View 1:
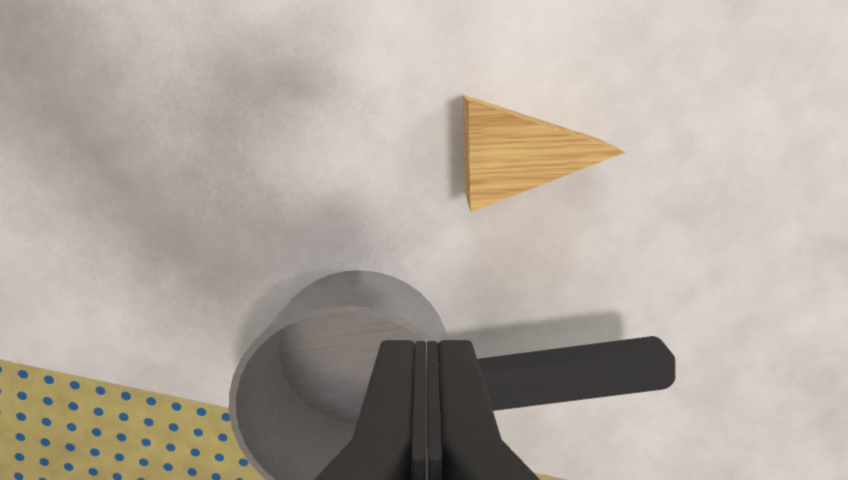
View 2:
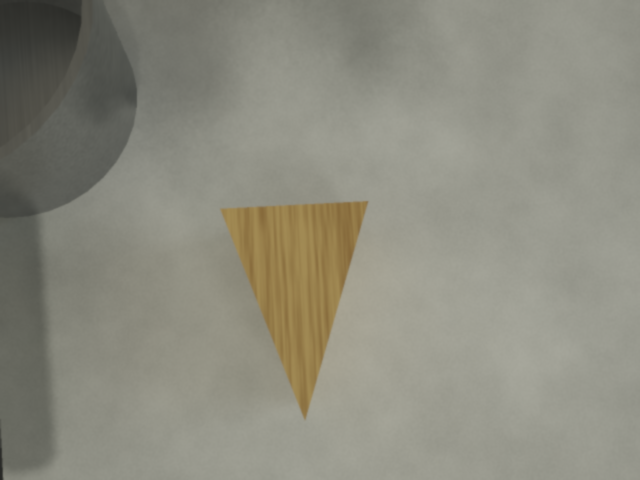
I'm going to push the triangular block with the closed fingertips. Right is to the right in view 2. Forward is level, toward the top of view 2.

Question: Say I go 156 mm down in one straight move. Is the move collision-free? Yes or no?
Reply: Yes
